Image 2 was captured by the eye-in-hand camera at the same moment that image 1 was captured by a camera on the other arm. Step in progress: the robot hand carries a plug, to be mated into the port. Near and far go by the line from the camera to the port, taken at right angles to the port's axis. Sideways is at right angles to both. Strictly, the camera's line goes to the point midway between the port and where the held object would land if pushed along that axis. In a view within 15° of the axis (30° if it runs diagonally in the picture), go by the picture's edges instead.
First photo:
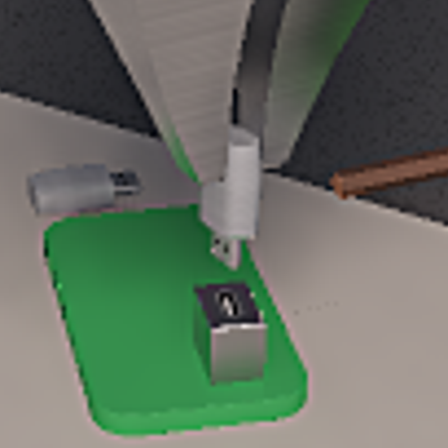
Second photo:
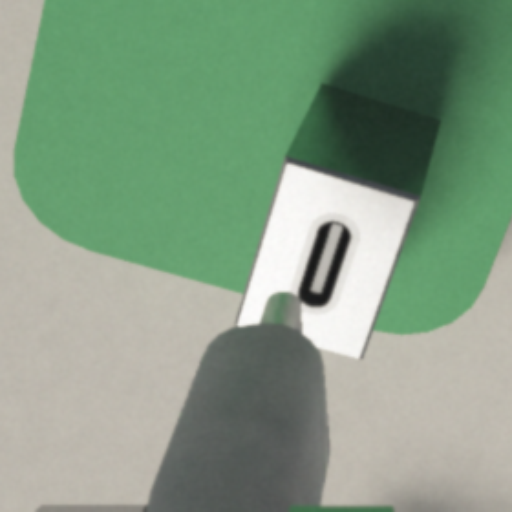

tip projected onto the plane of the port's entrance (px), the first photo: (225, 303)
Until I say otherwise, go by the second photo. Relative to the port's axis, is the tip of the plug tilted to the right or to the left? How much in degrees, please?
left, 3 degrees
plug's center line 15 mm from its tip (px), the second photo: (242, 496)
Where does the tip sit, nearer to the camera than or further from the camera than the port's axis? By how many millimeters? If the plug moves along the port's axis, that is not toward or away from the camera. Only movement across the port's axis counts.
0 mm
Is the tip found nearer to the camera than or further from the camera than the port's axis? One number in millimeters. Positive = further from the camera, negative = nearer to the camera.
0
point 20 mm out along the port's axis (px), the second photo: (253, 457)
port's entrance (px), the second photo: (324, 264)
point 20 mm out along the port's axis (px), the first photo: (230, 211)
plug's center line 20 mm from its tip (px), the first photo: (232, 160)
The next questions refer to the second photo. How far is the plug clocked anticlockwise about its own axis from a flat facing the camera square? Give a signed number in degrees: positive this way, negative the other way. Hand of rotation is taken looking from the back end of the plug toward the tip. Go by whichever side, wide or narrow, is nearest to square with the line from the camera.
17
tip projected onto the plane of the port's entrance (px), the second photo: (317, 259)
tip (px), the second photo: (286, 339)
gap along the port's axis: 9 mm
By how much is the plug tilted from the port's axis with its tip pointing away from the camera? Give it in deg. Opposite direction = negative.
5
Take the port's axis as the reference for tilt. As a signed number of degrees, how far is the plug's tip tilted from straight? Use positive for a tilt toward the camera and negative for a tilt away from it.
-5°
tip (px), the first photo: (226, 260)
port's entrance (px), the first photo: (228, 304)
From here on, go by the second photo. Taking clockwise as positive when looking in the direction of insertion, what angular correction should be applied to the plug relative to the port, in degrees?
19°
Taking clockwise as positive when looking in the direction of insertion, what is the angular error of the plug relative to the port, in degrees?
-19°
